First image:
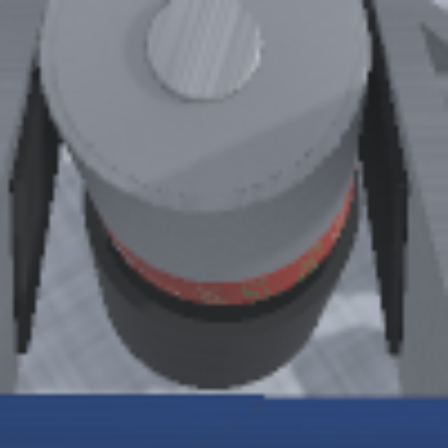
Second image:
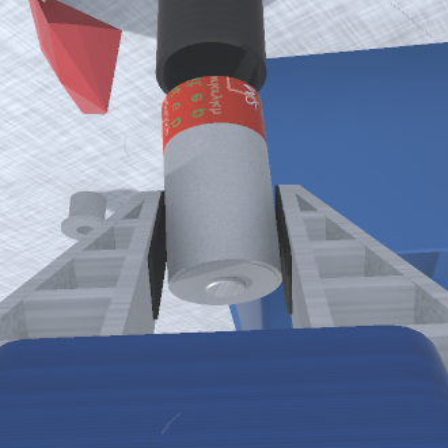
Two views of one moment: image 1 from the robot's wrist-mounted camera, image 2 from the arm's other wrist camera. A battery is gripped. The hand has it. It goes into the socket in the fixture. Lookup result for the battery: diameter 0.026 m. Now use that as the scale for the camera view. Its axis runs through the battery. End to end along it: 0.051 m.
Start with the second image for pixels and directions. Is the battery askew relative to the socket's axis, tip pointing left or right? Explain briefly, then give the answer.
Tip at x=211, y=107
50 mm back along its center line: x=225, y=284
If it were straight, that would be at x=213, y=285
The difference has a component of 11.9 px right
At about 4.43 px/mm, that's 11.9 / 4.43 = 2.7 mm
Its rear end leans asin(2.7 / 50) = 3° that way, so its tip points left
Answer: Left
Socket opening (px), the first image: x=222, y=198
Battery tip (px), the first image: x=224, y=177
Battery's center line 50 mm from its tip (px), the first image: x=203, y=47
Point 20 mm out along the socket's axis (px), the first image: x=226, y=158
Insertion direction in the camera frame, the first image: [0.00, 0.28, 0.96]
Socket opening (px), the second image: x=211, y=75
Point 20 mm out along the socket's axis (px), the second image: x=211, y=137
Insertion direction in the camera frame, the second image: [-0.01, -0.87, 0.50]
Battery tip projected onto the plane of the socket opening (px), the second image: x=211, y=75
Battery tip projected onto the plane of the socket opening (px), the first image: x=222, y=197
